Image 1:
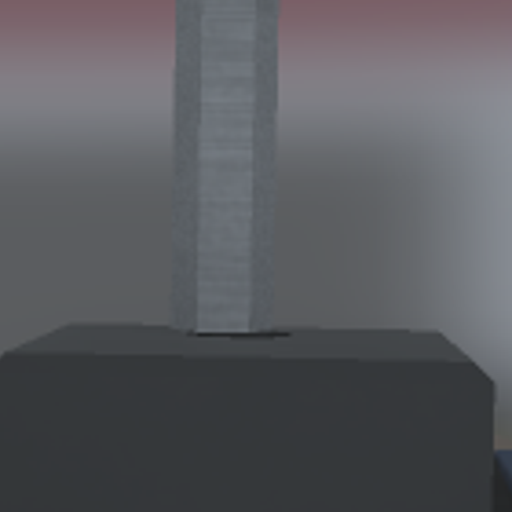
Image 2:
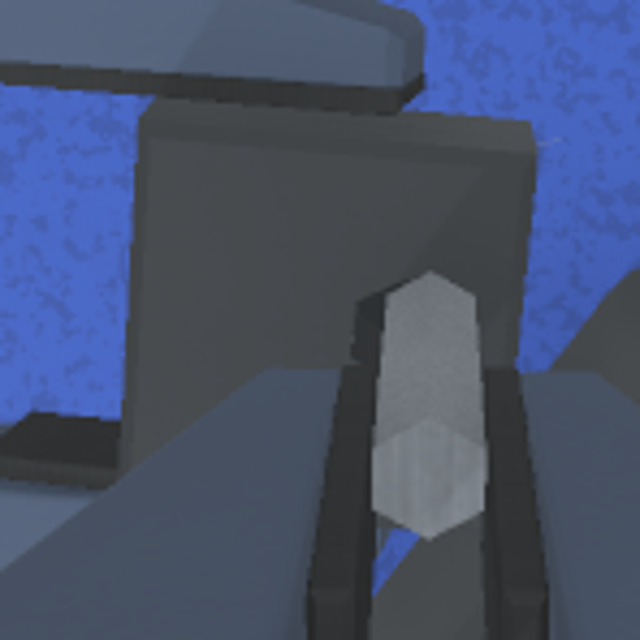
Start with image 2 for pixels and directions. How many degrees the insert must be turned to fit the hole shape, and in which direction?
5° clockwise
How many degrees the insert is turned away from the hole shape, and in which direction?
5° counterclockwise
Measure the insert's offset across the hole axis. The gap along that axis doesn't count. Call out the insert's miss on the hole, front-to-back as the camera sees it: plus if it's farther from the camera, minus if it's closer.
-1.3 mm
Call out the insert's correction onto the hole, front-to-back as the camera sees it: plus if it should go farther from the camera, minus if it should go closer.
+1.3 mm
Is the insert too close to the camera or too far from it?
Too close
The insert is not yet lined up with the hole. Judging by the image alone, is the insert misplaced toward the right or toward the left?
Toward the right
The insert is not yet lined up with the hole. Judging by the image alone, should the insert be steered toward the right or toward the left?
Toward the left
